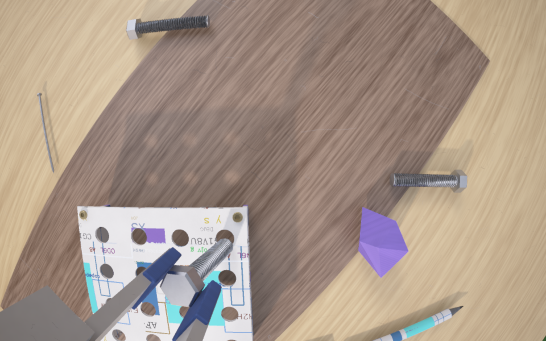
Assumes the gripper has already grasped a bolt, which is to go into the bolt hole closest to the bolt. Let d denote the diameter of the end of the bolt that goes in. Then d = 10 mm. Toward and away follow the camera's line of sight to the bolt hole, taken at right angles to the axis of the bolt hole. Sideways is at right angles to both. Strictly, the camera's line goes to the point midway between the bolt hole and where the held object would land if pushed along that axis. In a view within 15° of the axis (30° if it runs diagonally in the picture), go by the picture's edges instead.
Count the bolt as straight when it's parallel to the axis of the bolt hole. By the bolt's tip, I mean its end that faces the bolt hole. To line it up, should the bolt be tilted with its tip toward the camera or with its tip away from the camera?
Tilt it 6° with its tip away from the camera.
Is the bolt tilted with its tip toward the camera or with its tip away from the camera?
It's tilted 6° with its tip toward the camera.
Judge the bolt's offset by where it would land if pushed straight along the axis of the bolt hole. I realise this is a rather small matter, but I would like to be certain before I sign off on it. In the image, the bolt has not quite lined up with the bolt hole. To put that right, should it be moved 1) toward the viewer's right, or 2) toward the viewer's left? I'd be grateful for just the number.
2
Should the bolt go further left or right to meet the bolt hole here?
left
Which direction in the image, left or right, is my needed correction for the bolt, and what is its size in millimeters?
Left, 2.4 mm
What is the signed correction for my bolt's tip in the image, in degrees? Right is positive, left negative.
-8°
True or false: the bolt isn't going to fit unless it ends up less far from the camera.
True
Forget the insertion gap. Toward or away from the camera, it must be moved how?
Toward the camera
